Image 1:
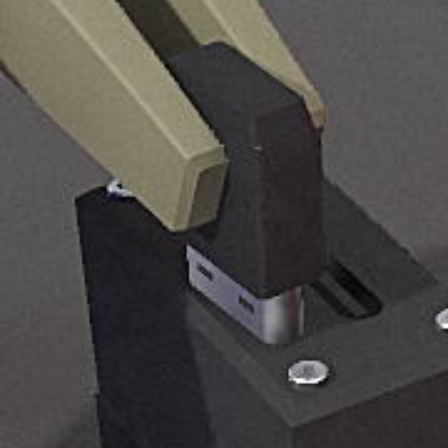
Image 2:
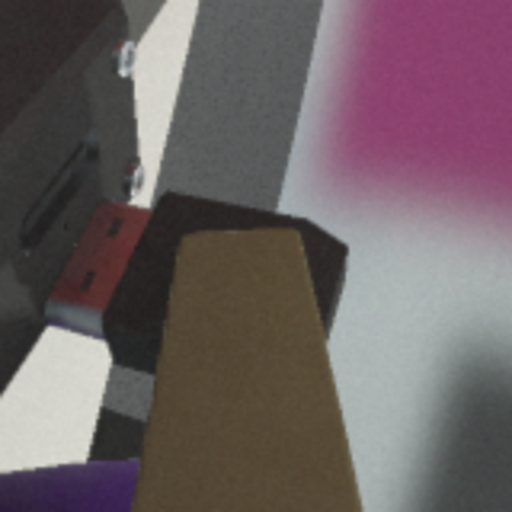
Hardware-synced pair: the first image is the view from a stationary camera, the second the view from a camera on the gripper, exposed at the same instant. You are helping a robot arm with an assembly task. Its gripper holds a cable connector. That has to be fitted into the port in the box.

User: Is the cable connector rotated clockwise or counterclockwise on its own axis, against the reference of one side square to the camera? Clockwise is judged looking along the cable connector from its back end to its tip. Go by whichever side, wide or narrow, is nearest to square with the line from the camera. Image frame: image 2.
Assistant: clockwise

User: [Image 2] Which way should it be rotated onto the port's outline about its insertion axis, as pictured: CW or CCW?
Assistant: CW

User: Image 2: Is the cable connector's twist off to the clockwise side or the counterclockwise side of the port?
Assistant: counterclockwise

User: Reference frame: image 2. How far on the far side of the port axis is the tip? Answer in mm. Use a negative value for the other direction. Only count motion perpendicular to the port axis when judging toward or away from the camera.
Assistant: 10

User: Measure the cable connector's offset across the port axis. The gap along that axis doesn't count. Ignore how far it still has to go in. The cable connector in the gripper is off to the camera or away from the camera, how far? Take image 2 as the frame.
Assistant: Away from the camera, 10 mm.

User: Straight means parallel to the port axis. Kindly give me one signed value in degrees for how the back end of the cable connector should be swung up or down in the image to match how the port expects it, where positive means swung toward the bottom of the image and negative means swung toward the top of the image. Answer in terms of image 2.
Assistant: +2°

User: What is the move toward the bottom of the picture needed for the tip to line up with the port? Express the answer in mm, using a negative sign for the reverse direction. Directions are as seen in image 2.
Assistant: -8

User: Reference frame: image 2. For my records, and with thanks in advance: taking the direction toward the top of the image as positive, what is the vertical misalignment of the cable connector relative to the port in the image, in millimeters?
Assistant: -8 mm

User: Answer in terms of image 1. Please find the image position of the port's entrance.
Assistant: (331, 279)

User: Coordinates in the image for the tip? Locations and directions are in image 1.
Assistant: (245, 306)

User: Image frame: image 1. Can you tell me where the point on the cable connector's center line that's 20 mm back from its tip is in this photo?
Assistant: (240, 177)

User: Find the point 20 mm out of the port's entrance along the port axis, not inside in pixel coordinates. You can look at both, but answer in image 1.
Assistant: (323, 151)

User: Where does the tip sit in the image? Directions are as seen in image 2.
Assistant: (77, 260)

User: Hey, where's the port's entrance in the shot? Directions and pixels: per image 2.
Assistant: (62, 189)

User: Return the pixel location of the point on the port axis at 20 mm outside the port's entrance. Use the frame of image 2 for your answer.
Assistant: (214, 227)

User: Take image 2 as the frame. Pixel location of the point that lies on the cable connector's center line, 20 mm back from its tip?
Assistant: (219, 294)

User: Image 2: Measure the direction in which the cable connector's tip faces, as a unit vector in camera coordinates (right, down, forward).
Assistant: [-0.92, -0.16, 0.36]

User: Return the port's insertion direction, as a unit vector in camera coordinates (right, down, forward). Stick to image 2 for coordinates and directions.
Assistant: [-0.91, -0.20, 0.37]

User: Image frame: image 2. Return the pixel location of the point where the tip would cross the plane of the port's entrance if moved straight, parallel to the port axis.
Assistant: (74, 259)

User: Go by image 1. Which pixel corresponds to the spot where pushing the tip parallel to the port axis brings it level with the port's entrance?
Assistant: (245, 309)

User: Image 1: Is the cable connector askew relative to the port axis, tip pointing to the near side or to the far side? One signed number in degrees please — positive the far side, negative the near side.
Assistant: 1
